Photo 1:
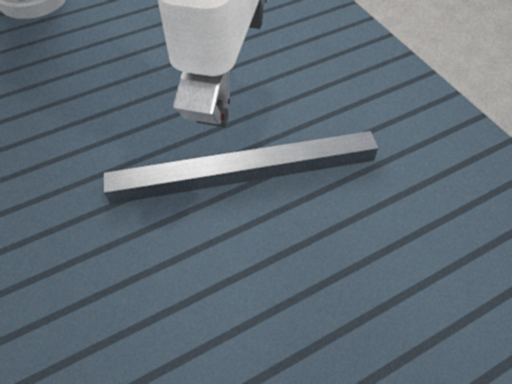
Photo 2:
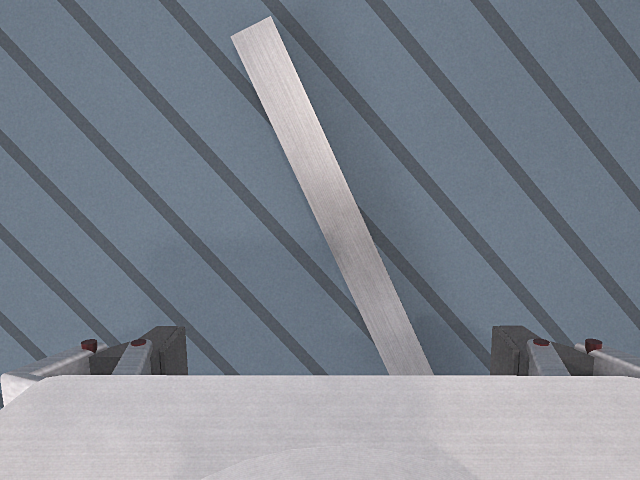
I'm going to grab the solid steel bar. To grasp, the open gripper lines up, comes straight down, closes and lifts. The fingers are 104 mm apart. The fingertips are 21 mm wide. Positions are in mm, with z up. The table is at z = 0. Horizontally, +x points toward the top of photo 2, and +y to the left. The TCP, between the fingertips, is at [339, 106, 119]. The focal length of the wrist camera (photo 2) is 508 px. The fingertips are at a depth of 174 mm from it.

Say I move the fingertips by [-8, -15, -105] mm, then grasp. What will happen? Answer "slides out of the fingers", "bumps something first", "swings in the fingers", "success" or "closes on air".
swings in the fingers

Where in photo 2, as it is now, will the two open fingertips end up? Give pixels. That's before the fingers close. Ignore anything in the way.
[269, 292] and [459, 291]

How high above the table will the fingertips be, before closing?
13 mm
